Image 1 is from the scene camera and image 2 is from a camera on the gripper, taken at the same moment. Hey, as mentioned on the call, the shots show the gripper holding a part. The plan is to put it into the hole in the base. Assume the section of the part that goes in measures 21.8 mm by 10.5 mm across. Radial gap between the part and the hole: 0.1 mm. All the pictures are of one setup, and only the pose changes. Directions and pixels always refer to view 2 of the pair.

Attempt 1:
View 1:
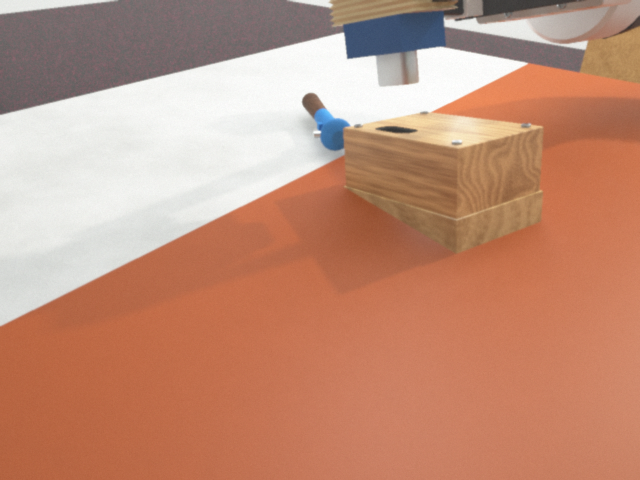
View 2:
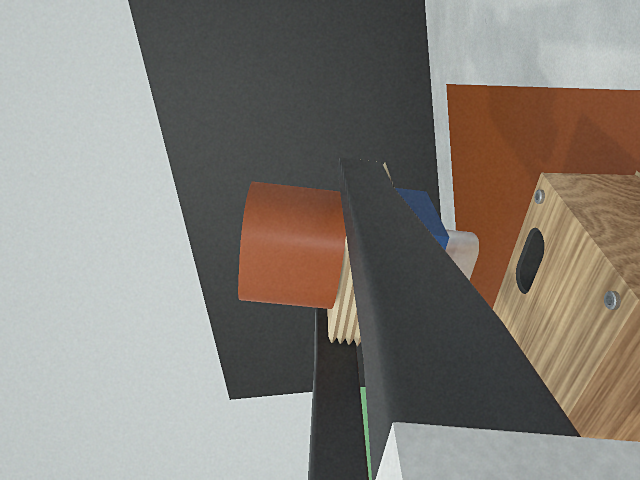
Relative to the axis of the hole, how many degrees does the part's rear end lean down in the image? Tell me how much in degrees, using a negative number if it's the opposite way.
-5

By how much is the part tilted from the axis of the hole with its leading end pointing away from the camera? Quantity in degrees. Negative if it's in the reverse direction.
3

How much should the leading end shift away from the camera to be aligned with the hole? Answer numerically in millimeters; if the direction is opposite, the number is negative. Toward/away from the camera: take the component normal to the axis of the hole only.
1.7

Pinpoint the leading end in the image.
[467, 264]

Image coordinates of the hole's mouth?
[529, 261]

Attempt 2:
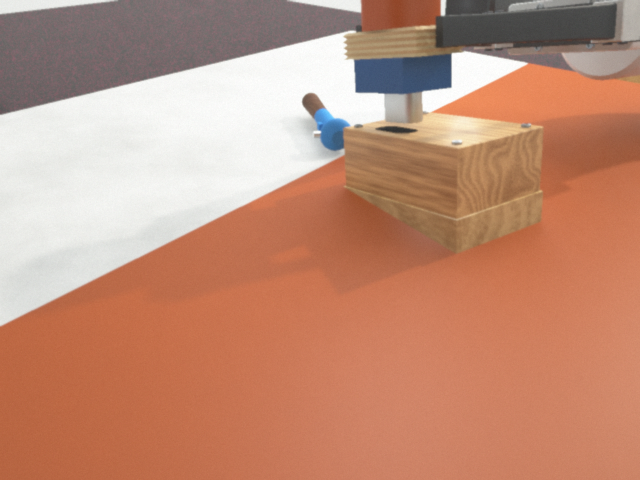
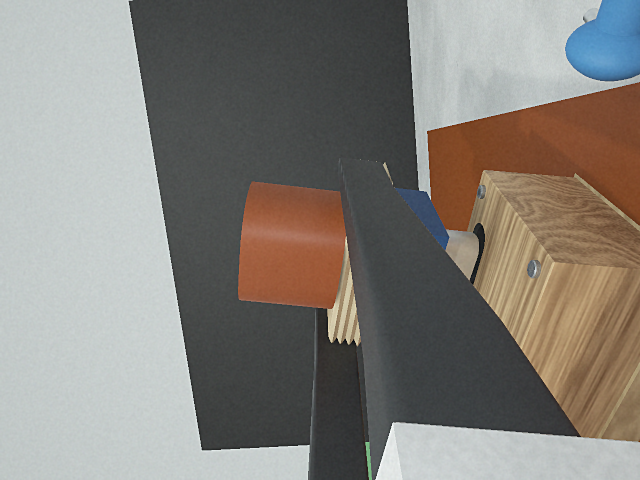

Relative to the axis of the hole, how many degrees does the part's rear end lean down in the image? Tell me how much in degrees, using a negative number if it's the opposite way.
-2

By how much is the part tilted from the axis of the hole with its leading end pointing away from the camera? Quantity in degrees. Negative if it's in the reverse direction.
3

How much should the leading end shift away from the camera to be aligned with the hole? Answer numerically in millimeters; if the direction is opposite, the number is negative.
4.3

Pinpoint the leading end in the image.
[467, 264]

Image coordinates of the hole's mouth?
[473, 257]

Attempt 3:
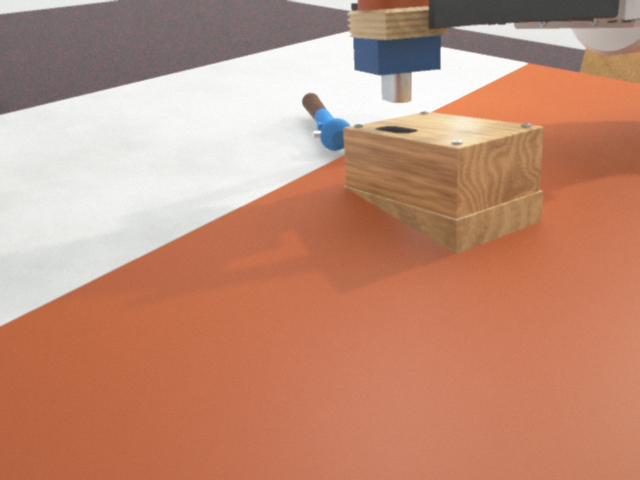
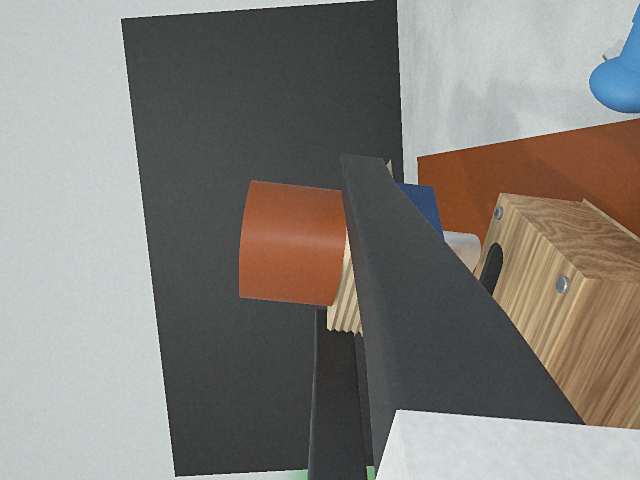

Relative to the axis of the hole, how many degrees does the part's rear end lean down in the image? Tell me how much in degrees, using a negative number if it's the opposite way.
0

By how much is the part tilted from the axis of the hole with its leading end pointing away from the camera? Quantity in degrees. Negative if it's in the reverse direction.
0

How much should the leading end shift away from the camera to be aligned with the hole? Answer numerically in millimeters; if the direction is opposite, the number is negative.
10.5

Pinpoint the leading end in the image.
[468, 263]

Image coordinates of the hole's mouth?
[489, 275]
